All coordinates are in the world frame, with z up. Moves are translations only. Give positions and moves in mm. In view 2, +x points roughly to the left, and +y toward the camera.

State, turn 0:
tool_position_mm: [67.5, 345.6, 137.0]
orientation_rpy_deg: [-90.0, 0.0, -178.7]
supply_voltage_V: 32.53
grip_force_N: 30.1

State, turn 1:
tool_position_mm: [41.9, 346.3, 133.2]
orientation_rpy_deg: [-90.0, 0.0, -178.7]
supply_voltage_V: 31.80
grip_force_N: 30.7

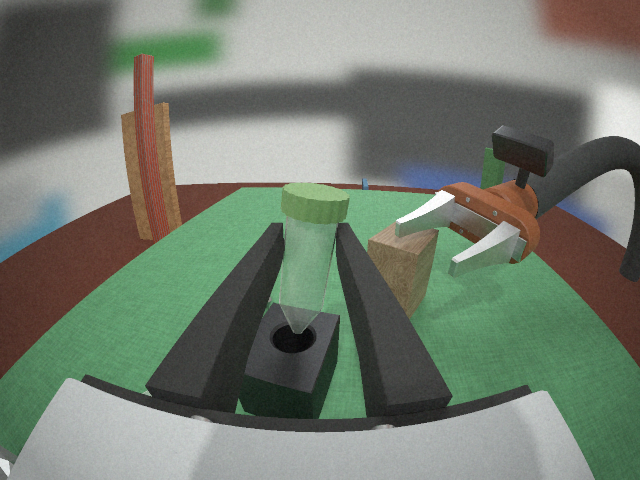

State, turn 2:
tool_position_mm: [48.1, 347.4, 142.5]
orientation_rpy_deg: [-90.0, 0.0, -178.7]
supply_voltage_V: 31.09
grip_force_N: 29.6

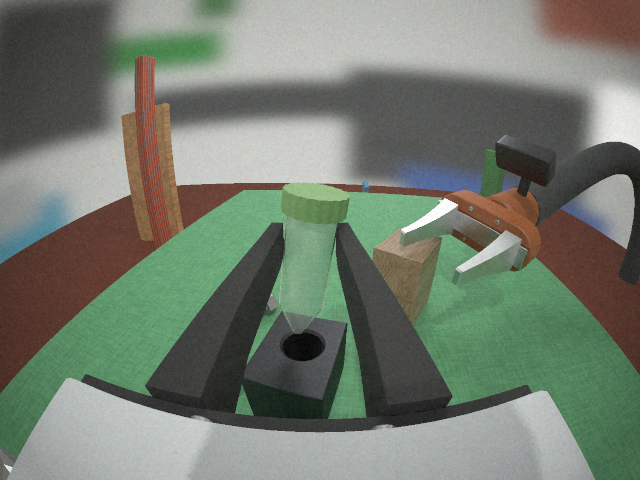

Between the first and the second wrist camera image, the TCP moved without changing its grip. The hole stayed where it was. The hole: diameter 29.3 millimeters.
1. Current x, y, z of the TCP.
[48.1, 347.4, 142.5]
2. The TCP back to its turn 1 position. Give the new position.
[41.9, 346.3, 133.2]
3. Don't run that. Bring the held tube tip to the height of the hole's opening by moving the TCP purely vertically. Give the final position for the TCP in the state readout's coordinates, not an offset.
[48.1, 347.4, 125.3]
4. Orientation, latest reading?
[-90.0, 0.0, -178.7]
